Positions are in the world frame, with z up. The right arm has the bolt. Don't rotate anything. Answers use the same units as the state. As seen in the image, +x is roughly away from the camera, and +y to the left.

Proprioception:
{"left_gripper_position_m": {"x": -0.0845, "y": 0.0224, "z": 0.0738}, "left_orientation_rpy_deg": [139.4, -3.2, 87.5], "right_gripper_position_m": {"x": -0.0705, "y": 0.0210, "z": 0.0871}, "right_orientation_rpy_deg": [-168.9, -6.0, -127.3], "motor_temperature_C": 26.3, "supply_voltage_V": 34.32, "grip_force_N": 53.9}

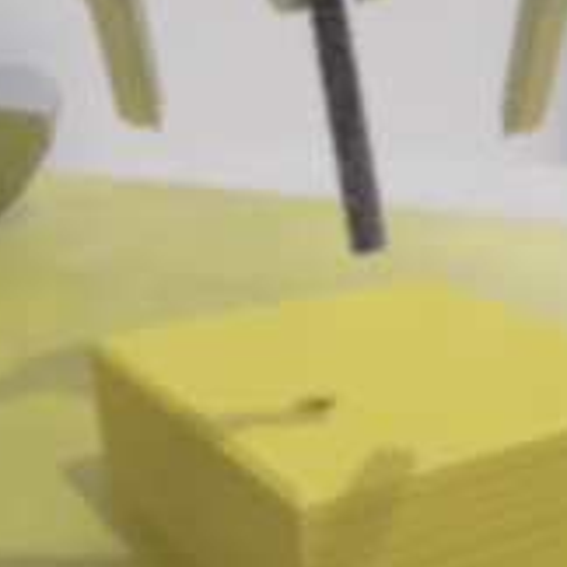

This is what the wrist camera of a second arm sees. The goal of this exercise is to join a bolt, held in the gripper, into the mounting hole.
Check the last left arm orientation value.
[139.4, -3.2, 87.5]

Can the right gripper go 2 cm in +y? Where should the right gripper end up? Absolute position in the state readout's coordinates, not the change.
{"x": -0.0705, "y": 0.0410, "z": 0.0871}
